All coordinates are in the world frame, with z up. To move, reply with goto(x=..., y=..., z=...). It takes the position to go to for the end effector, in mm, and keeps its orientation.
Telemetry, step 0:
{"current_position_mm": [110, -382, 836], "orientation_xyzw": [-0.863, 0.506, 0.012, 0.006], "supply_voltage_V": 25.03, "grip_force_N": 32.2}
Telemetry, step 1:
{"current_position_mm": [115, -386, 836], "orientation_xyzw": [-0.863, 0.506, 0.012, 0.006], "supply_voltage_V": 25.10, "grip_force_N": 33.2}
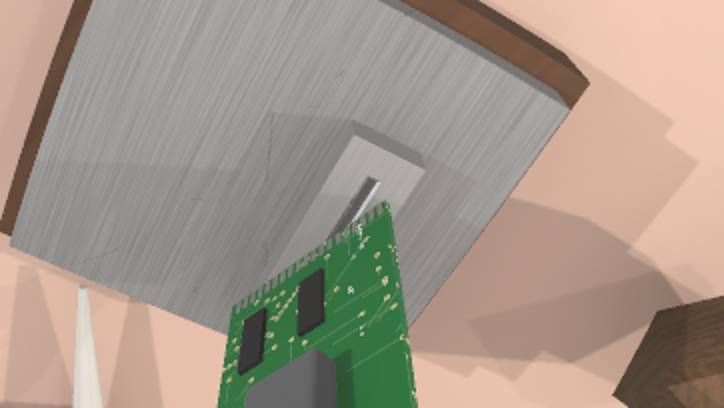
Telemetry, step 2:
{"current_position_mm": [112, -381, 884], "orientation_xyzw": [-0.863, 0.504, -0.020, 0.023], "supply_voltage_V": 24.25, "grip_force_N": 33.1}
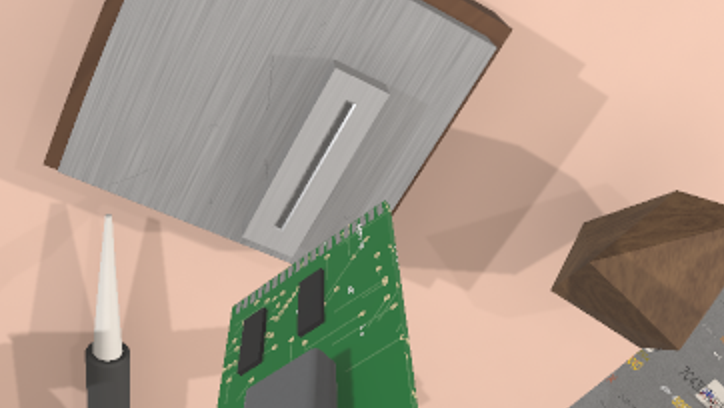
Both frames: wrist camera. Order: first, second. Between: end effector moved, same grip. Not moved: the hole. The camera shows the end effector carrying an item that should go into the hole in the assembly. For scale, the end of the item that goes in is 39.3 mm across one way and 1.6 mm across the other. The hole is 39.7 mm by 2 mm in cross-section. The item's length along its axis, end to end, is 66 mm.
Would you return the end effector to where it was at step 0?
goto(x=110, y=-382, z=836)
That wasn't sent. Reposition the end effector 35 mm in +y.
goto(x=112, y=-346, z=884)
